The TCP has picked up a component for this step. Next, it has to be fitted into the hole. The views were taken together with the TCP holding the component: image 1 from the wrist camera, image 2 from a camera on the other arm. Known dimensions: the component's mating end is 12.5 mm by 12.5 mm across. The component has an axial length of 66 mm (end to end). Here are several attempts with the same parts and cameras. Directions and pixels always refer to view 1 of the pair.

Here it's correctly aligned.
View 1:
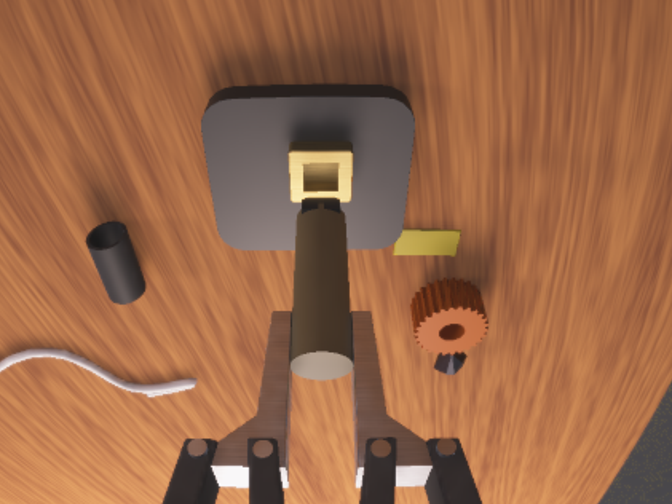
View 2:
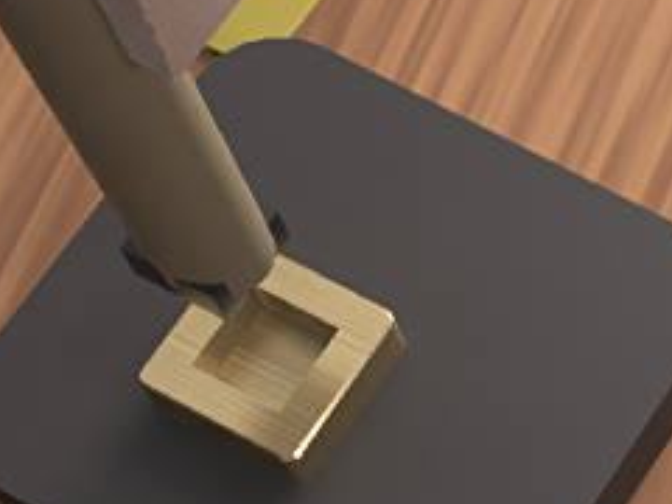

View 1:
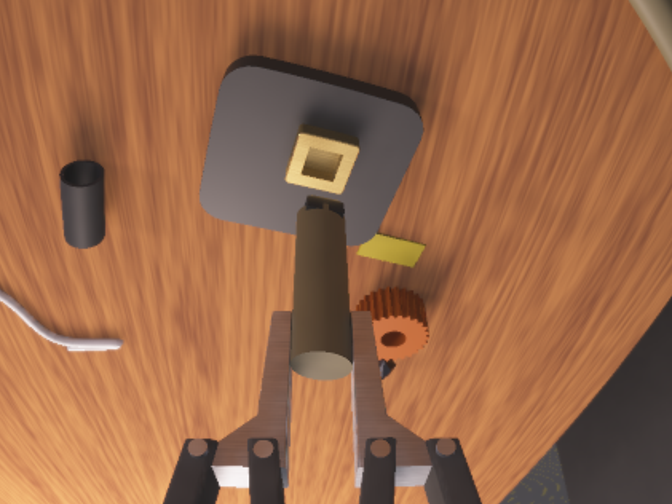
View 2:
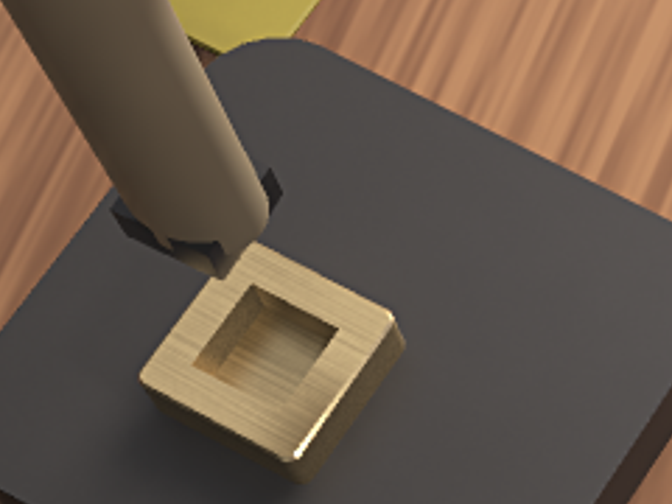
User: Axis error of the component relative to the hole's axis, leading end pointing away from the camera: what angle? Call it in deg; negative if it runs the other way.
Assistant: 0.0
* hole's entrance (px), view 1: (321, 164)
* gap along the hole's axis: 23.9 mm

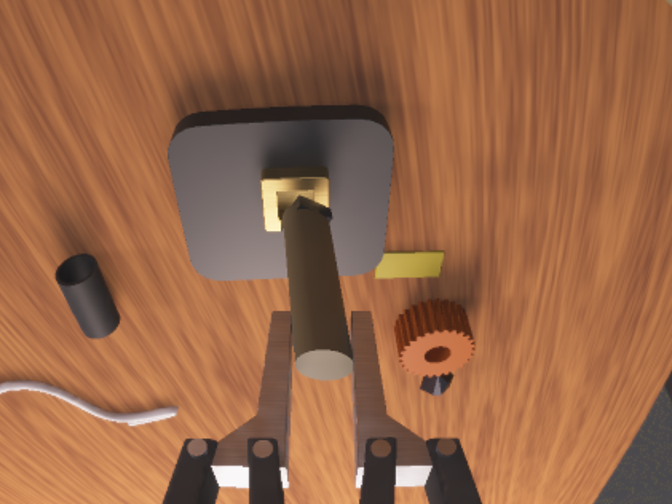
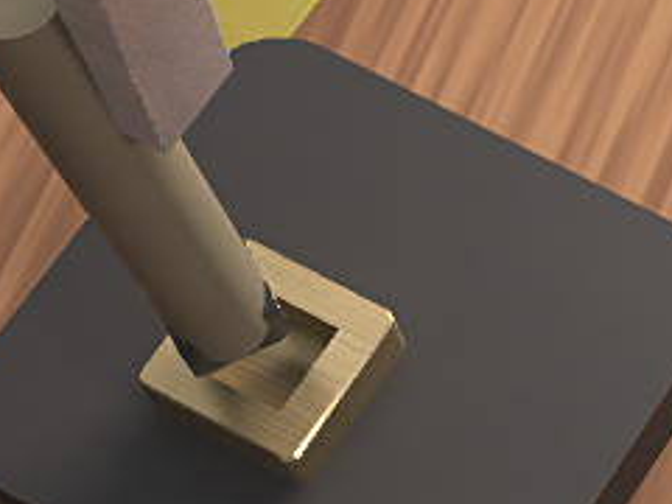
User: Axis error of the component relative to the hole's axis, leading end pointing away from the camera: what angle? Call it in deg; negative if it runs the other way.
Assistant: 0.3
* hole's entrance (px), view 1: (295, 205)
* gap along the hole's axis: 3.1 mm

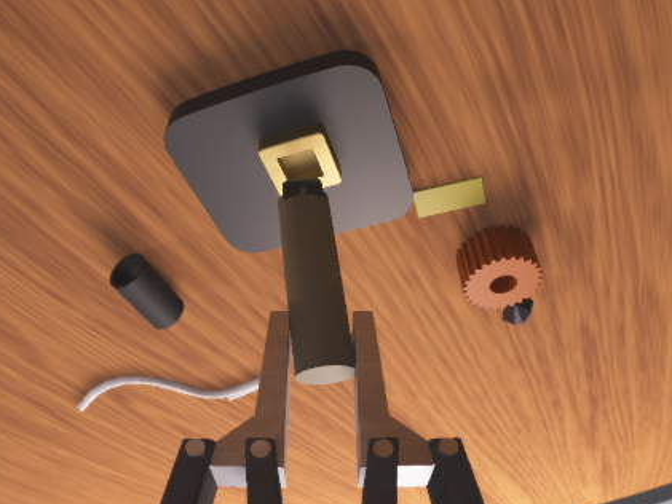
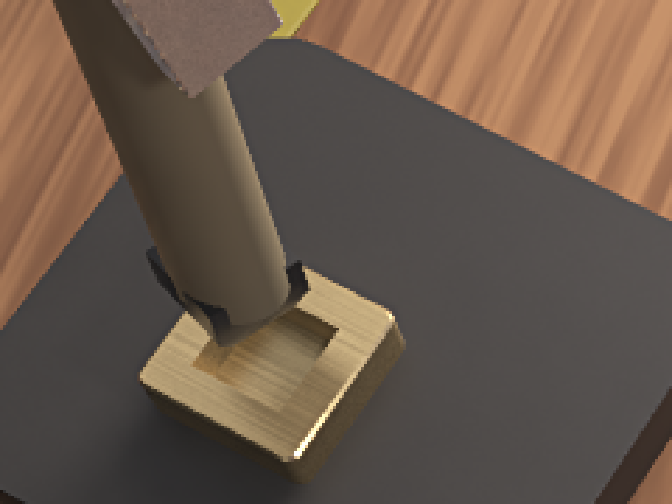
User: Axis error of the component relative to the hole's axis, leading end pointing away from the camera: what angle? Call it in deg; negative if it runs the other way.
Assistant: -6.8
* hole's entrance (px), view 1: (300, 167)
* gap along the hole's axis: 10.2 mm
